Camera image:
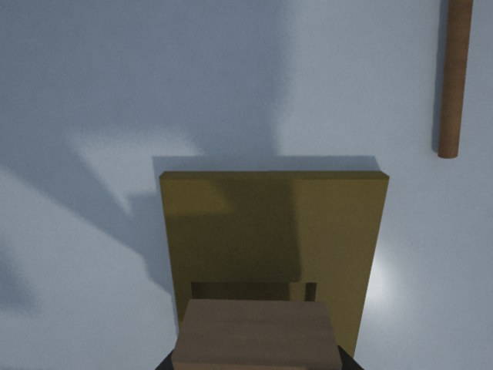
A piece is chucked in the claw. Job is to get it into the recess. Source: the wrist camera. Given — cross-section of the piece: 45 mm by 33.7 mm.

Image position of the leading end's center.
(257, 332)
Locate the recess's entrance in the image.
(253, 318)
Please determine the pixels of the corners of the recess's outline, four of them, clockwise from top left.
(190, 281), (316, 282), (309, 351), (197, 350)
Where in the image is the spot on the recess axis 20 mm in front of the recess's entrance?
(253, 369)
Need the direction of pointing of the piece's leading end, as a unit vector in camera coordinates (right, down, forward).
[0.06, -0.42, 0.91]
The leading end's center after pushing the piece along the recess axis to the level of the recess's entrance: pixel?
(256, 309)
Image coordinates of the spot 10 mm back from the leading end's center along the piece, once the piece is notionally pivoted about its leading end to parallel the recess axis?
(258, 359)
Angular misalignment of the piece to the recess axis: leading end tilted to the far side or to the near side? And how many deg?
4.2° to the near side
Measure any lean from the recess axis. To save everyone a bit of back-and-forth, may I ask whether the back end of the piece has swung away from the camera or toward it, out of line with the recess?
Away
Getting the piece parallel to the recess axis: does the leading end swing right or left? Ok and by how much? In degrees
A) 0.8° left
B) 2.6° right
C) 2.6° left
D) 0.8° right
C
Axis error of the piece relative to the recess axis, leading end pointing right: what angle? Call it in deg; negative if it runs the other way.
2.6
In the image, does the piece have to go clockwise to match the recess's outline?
Yes.
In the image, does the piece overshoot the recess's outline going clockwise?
No.
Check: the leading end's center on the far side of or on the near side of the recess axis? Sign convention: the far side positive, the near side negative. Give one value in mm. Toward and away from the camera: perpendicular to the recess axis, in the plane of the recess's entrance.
-4.8
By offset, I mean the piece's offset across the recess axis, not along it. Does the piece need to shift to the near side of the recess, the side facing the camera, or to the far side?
far
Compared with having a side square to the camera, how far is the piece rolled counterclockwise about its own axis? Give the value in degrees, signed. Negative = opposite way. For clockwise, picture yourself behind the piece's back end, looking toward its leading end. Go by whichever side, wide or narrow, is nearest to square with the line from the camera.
2.0
